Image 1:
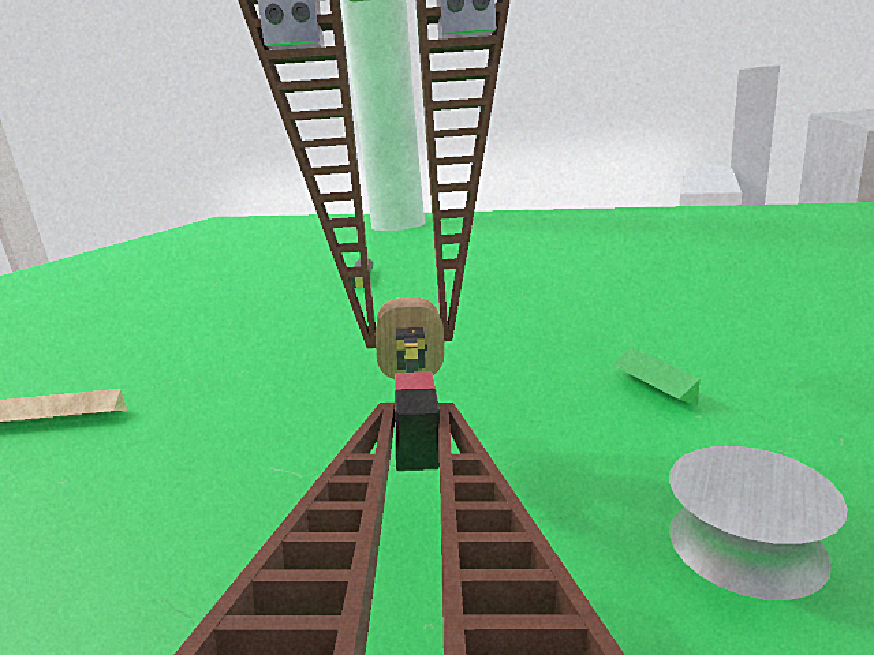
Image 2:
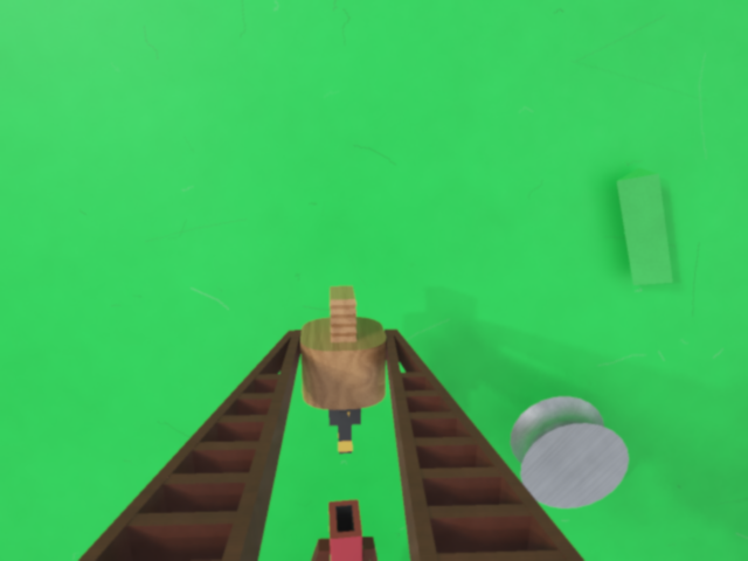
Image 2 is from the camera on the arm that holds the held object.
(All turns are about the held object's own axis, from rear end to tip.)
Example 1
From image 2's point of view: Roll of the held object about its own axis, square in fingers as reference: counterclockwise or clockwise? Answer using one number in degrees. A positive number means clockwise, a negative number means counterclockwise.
-3.3
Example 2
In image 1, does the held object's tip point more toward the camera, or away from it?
Toward
